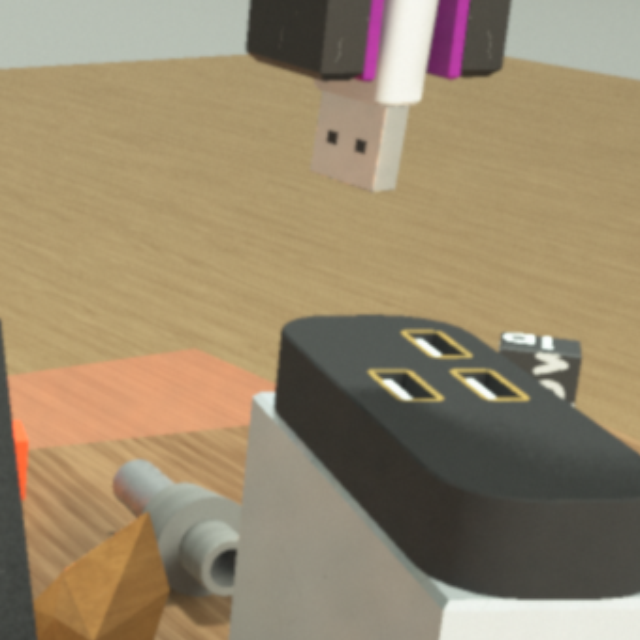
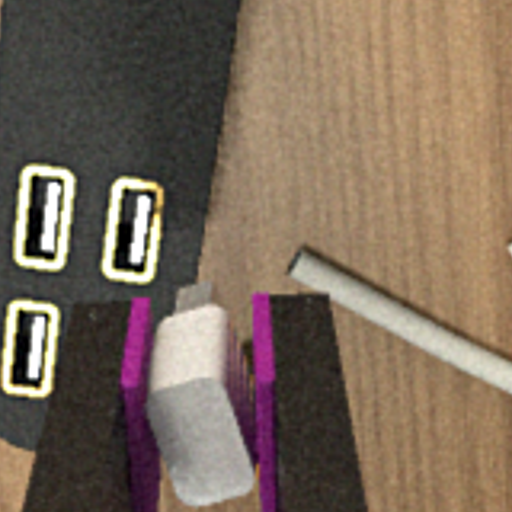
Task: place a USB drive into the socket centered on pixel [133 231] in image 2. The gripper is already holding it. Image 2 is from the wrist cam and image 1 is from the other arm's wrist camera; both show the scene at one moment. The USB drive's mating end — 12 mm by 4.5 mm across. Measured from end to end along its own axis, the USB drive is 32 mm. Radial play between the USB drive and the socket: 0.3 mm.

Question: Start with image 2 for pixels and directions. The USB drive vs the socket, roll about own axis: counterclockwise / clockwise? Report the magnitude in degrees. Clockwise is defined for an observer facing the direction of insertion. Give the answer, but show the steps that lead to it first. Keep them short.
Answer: Across its leading end, its midline runs from [193, 334] to [229, 324]
Matched to the socket, that would run from [192, 326] to [230, 332]
So it's rolled about 27° counterclockwise
=> 27° counterclockwise

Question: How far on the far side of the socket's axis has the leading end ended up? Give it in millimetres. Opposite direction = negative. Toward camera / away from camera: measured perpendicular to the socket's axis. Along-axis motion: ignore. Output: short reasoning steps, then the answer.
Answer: Image 2: leading end at [211, 329], socket at [133, 231]
Image 1: leading end at [351, 180], socket at [404, 385]
Let g be the gap along the axis, d the offset away from image 2's camera, and s the offset to the right in image 2
s ≈ 11.1 mm
In image 2 it looks 9.9 mm out along the axis: 0.34 g + 0.94 d - 0.08 s = 9.9
In image 1 it looks 27.3 mm out along the axis: 0.96 g + 0.27 d - 0.13 s = 27.3
Solving: g = 29.7 mm, d = 0.7 mm
=> 0.7

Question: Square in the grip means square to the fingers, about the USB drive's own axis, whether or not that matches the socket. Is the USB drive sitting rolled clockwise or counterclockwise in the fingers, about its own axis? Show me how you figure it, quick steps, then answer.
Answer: Across its leading end, its midline runs from [193, 334] to [229, 324]
Square in the fingers, that would run from [192, 330] to [230, 328]
So it's rolled about 15° counterclockwise
=> Counterclockwise

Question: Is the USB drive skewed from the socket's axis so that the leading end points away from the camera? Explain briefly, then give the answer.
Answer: Leading end at [211, 329]
30 mm back along its center line: [201, 433]
If it were straight, that would be at [208, 449]
The difference has a component of 14.4 px towards the camera
At about 8.94 px/mm, that's 14.4 / 8.94 = 1.6 mm
Its tail end leans asin(1.6 / 30) = 3° that way, so its leading end points away from the camera
=> Yes

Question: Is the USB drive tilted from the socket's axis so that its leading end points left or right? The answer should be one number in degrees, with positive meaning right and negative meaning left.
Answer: 2

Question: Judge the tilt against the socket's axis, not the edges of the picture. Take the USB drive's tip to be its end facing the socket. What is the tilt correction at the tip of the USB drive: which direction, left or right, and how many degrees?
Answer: Left, 2°

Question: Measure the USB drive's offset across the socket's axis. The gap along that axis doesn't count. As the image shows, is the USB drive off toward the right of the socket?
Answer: Yes

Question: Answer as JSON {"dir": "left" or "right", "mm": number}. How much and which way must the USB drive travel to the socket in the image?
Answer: {"dir": "left", "mm": 11.1}
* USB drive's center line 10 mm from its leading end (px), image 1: [363, 109]
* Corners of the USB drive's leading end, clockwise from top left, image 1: [308, 171], [332, 169], [395, 190], [372, 193]
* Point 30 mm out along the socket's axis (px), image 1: [430, 180]
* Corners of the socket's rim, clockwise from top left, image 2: [120, 185], [157, 190], [145, 275], [109, 270]
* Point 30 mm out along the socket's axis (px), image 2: [118, 315]
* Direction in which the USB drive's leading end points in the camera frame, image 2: [0.07, -0.36, 0.93]
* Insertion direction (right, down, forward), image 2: [0.04, -0.41, 0.91]
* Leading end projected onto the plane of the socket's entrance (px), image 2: [213, 243]
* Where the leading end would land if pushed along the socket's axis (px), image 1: [329, 385]
